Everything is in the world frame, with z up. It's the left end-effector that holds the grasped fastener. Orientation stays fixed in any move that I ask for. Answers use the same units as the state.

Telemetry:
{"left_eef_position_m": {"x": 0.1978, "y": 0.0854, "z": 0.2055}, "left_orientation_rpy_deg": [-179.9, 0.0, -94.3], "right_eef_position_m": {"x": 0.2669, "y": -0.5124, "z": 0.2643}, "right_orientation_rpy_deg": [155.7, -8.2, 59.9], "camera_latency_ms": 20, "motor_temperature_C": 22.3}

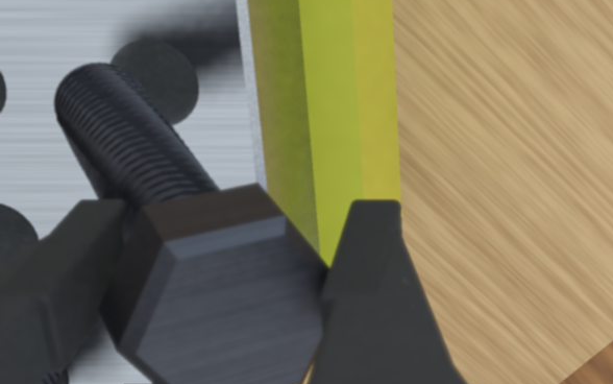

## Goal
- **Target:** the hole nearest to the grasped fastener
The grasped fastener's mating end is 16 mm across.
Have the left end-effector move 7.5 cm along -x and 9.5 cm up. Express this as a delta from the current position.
{"x": -0.0750, "y": 0.0000, "z": 0.0950}
